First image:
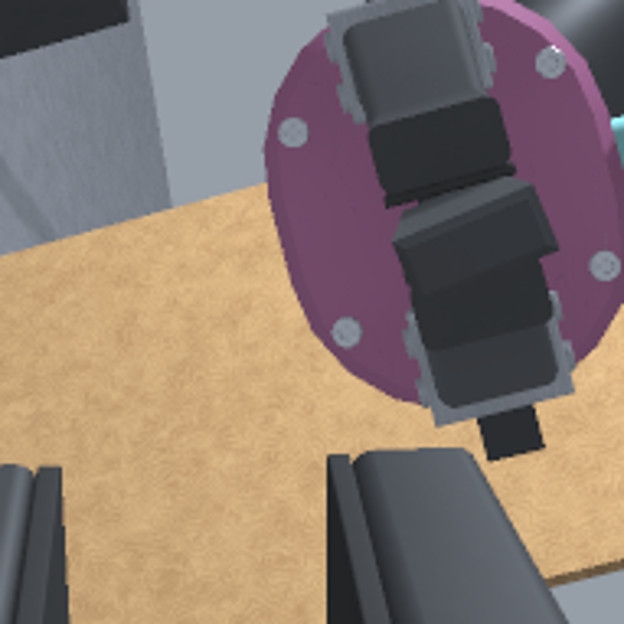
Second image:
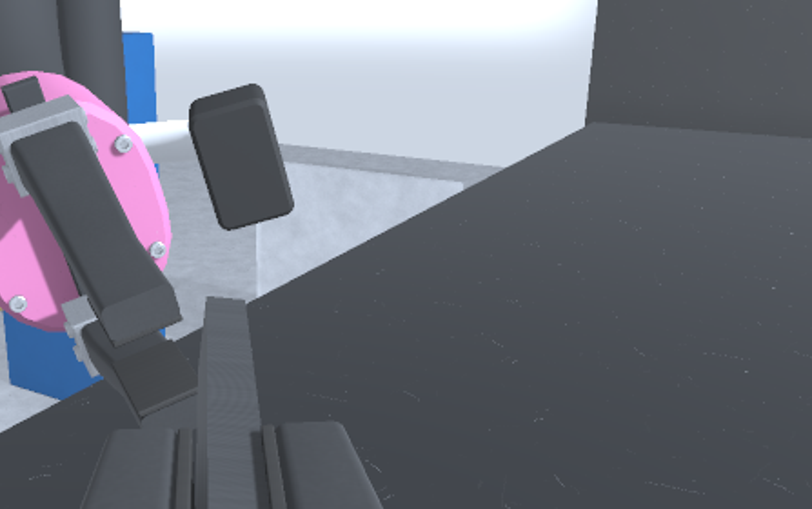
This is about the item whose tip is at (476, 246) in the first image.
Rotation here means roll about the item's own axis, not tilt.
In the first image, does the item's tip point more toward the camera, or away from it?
Toward

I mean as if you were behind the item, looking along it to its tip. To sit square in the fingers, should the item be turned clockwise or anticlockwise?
Anticlockwise

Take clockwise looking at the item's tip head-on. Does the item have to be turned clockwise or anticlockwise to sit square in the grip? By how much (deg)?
8 degrees clockwise

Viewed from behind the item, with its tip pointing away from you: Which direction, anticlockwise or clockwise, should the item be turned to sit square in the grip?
Anticlockwise

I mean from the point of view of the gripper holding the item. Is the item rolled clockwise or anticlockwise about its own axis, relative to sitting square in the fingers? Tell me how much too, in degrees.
8 degrees clockwise
